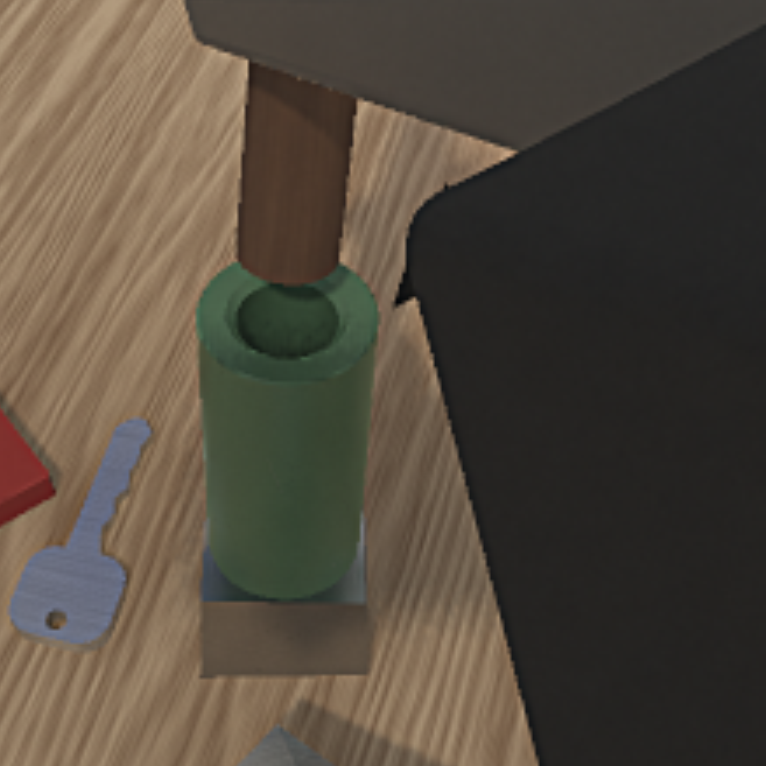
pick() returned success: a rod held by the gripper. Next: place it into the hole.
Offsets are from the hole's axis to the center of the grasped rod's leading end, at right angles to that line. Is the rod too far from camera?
Yes
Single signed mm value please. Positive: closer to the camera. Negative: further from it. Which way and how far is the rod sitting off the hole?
-1.5
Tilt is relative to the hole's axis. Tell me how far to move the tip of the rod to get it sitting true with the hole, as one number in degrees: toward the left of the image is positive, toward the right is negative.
-4°
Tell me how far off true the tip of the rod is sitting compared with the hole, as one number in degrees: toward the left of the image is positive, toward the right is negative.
4°
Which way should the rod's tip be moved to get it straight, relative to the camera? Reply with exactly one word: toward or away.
away
